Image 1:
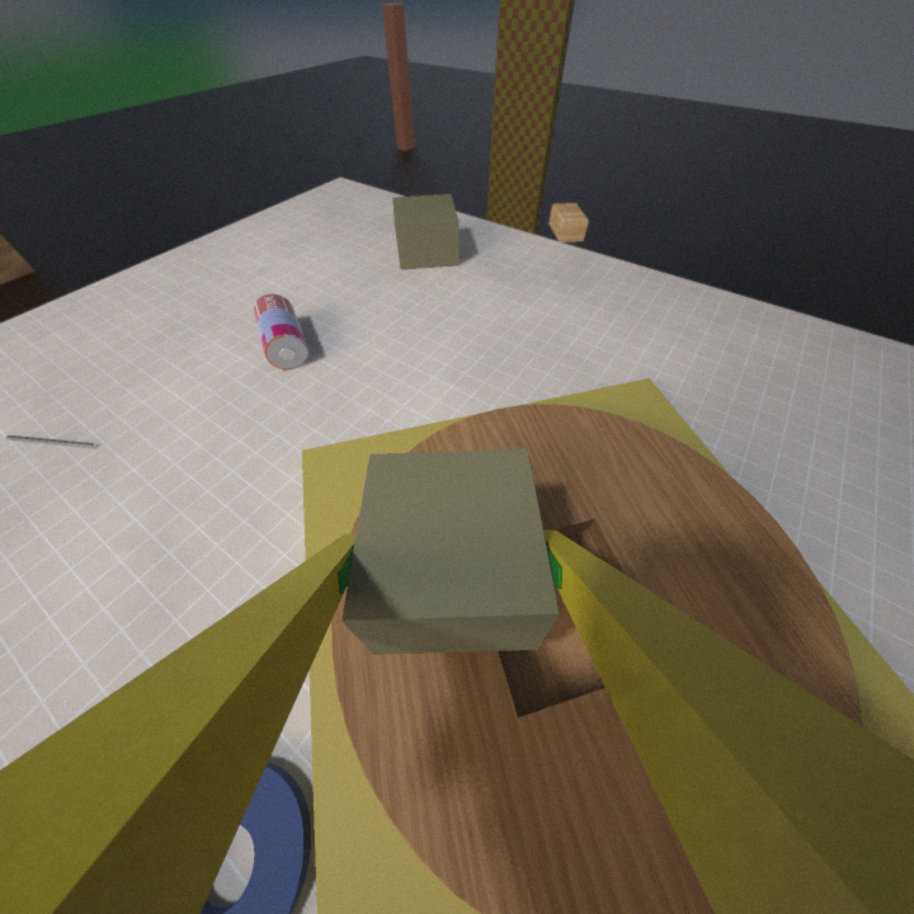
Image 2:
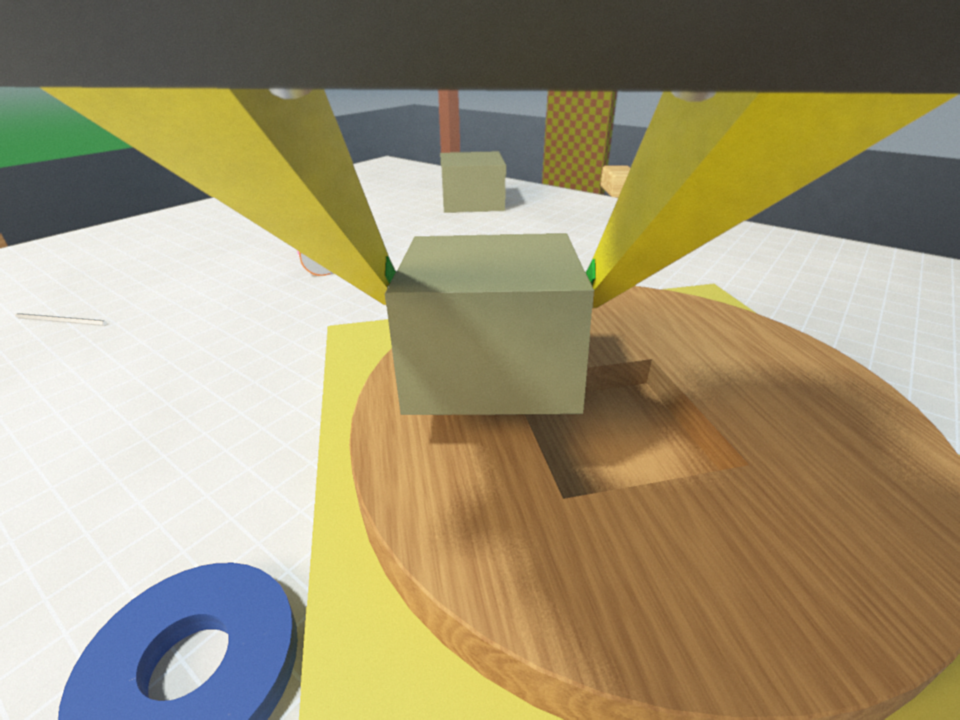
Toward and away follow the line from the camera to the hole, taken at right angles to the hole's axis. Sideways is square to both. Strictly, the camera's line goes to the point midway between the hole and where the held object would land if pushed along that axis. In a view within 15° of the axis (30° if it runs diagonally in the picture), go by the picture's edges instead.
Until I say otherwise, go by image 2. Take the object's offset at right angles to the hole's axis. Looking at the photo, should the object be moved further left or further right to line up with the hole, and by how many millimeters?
Further right, 40.4 mm

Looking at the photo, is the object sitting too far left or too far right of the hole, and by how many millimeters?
Too far left, 40.4 mm

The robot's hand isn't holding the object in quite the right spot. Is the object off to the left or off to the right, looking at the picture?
It's off to the left.

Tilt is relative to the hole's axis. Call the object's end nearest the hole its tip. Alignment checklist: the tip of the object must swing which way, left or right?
left

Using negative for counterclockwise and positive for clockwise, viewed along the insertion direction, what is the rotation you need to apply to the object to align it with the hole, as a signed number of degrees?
-14°

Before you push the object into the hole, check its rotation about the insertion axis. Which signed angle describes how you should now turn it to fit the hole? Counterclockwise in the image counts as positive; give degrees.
+14°

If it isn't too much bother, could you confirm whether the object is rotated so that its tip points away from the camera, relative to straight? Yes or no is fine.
No

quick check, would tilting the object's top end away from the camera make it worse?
yes

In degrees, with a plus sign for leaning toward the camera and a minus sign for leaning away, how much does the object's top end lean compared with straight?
-4°

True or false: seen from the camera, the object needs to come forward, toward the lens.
True
